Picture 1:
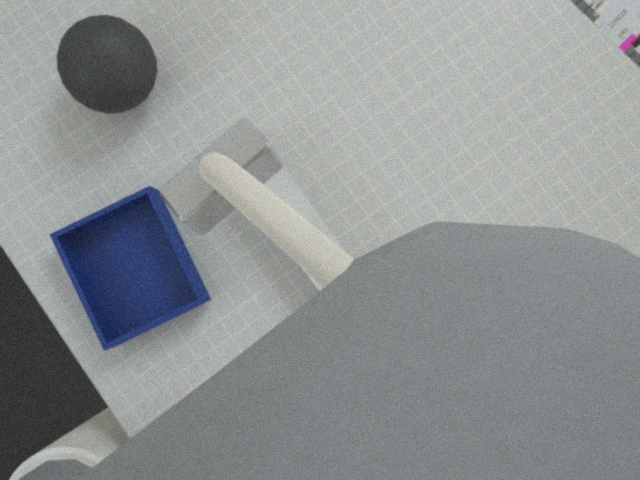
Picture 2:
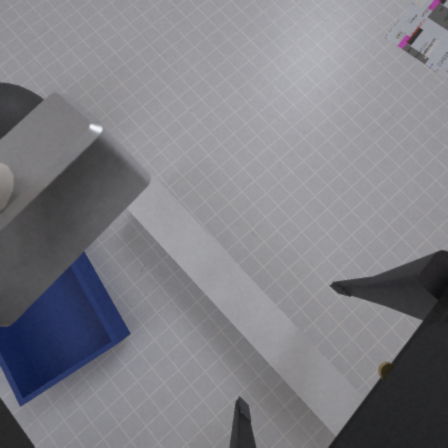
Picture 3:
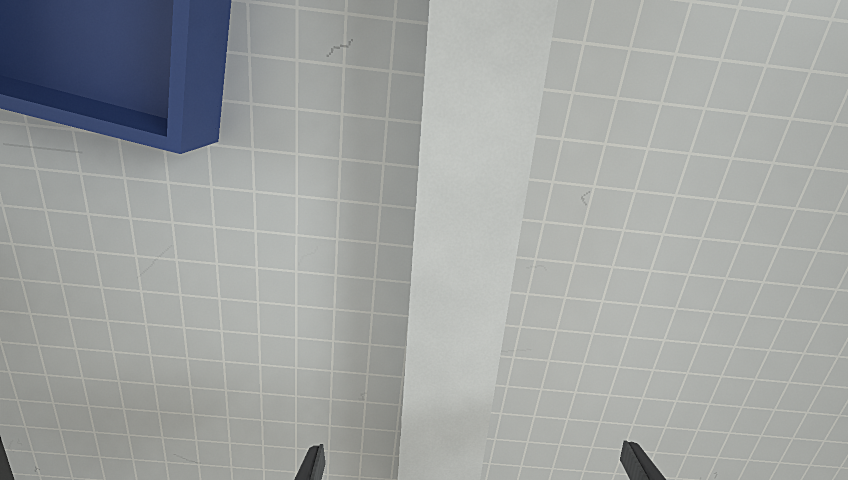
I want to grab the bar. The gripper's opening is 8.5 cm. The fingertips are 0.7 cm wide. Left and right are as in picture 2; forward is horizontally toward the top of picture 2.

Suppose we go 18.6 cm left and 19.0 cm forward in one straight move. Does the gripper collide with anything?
Yes
